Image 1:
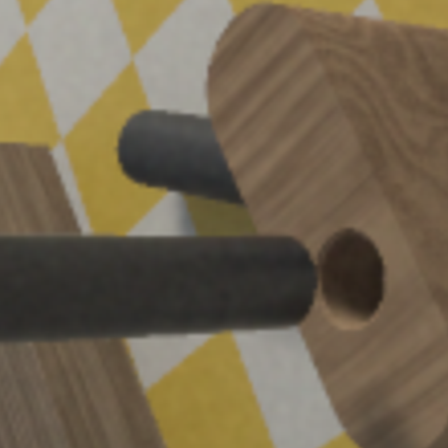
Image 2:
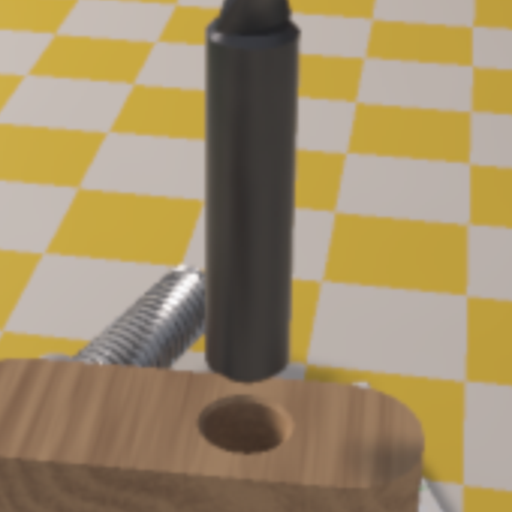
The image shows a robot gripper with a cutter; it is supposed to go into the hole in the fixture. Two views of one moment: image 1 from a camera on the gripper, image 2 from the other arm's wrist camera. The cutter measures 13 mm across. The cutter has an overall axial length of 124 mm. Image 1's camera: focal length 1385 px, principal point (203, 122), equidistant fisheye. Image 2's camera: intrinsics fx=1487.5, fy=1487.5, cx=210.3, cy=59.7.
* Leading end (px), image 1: (291, 281)
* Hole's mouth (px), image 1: (348, 279)
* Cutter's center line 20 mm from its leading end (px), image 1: (176, 285)
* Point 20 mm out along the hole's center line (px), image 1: (243, 283)
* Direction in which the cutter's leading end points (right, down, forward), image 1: [0.78, 0.05, 0.62]
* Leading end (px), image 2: (246, 362)
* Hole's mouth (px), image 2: (245, 423)
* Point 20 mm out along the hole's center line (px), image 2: (248, 313)
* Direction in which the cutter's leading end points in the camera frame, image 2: [-0.01, 0.91, 0.41]
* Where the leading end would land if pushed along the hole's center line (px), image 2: (245, 423)
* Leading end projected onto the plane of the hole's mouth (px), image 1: (348, 279)
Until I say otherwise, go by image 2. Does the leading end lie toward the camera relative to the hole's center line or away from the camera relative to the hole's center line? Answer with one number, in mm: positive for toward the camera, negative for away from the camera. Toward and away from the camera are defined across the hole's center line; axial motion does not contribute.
0
